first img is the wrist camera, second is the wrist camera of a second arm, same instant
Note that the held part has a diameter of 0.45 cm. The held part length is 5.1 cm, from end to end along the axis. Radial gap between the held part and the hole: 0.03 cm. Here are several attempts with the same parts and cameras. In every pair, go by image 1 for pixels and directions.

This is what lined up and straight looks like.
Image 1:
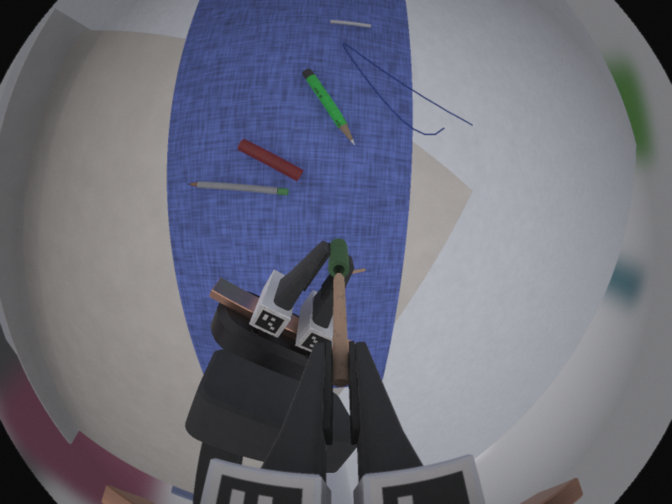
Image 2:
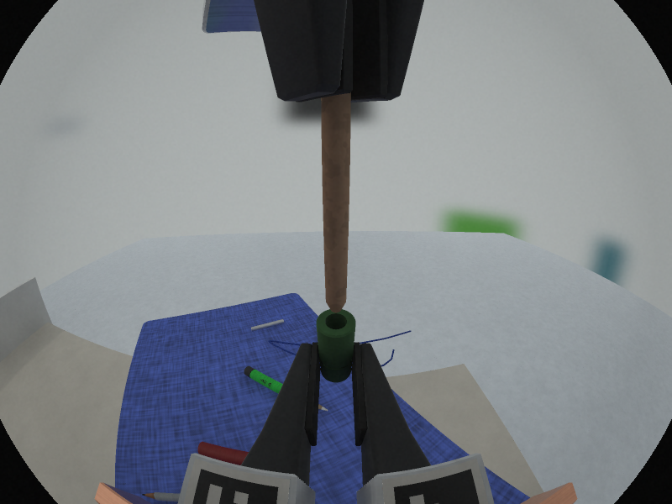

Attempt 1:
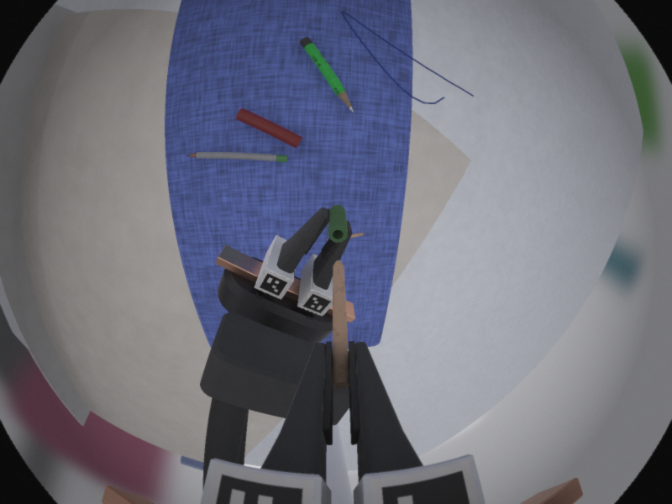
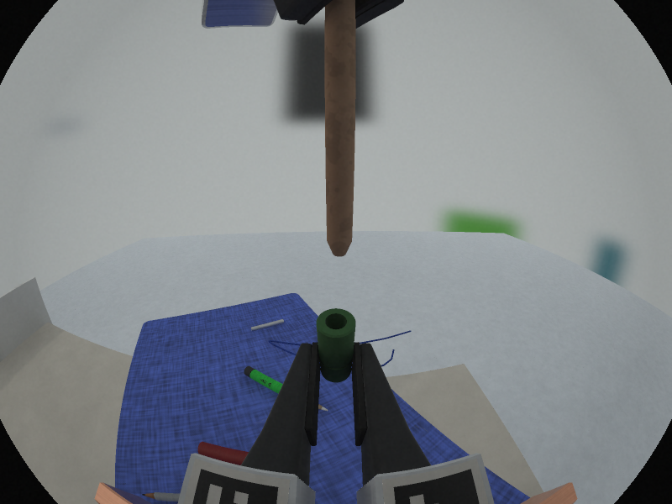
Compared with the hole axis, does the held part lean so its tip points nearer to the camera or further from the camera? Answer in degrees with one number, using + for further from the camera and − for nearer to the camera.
0

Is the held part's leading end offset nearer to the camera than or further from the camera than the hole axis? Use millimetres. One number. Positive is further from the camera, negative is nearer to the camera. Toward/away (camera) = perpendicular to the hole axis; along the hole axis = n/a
1

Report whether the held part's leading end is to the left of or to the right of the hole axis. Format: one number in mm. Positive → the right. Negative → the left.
0

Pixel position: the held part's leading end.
(338, 262)

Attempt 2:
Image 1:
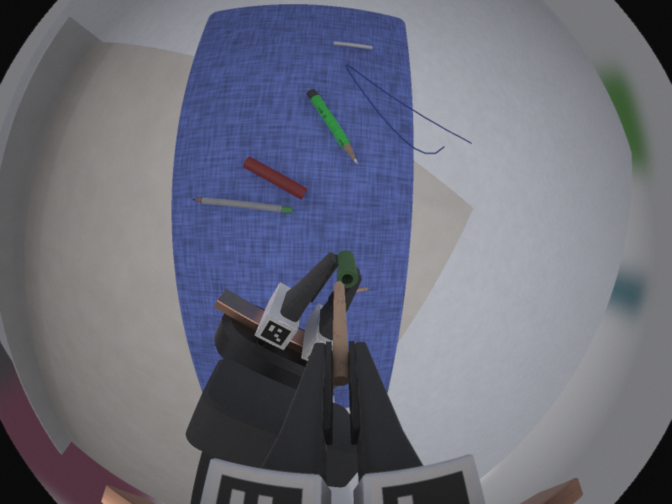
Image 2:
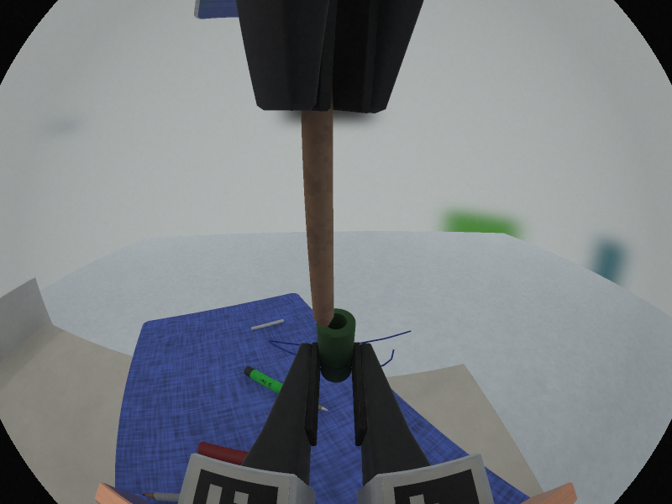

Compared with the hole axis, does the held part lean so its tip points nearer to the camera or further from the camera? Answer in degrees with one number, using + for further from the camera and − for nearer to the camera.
0

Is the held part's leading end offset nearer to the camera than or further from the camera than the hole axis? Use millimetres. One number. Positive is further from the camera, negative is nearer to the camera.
1

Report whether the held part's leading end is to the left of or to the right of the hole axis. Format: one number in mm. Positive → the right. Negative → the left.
-4

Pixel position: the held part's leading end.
(339, 283)

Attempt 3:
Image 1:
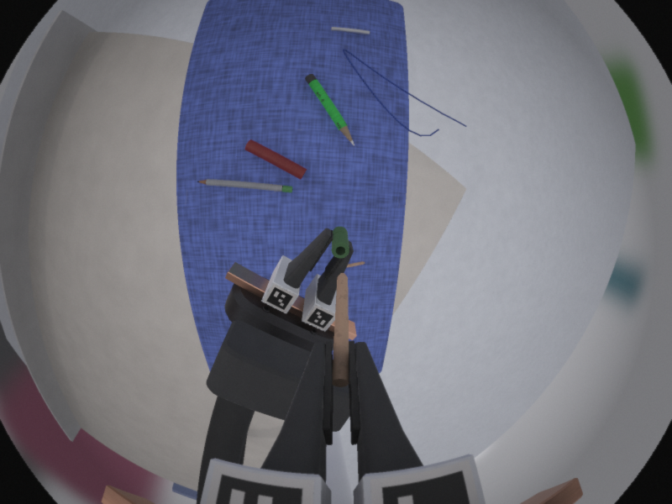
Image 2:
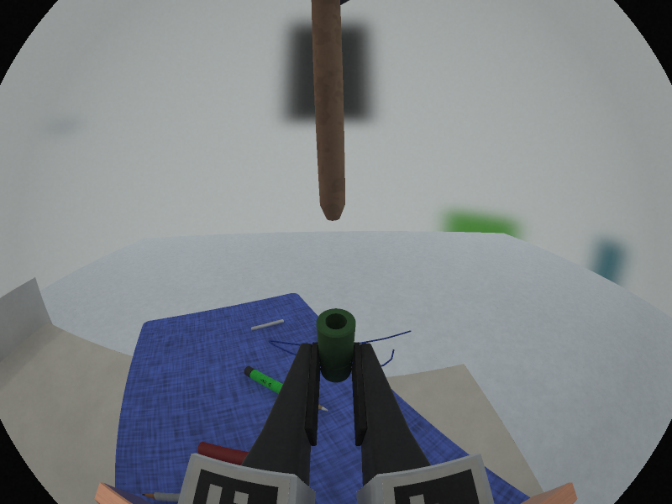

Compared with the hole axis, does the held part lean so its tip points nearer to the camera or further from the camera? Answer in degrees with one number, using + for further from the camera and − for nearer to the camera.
0

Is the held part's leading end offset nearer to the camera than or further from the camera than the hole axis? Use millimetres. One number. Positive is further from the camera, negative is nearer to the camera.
-2

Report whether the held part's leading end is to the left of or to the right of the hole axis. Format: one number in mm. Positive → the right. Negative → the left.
0

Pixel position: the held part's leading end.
(342, 275)
